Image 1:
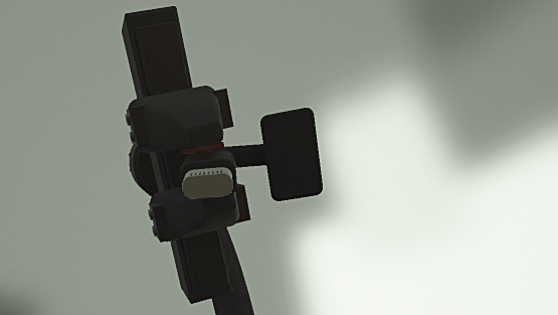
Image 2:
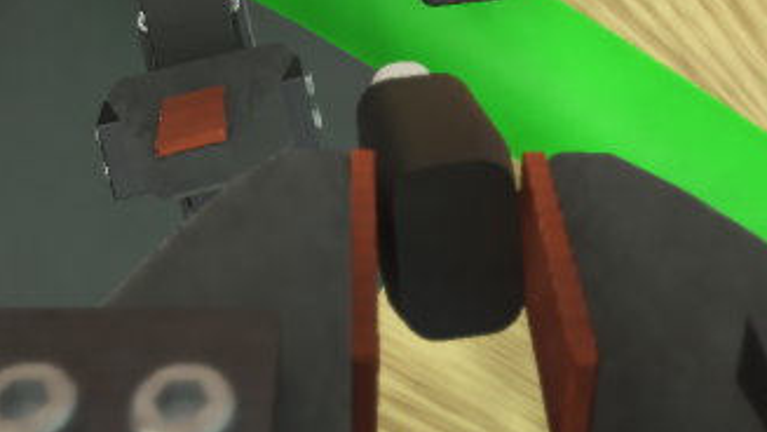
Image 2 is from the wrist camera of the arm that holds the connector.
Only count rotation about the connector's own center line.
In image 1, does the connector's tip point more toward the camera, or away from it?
Toward

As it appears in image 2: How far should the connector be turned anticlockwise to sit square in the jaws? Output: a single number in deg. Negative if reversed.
-6

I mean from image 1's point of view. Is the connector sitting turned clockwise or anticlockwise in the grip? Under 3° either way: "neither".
Clockwise

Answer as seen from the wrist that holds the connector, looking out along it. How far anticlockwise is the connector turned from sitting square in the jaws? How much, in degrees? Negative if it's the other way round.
6
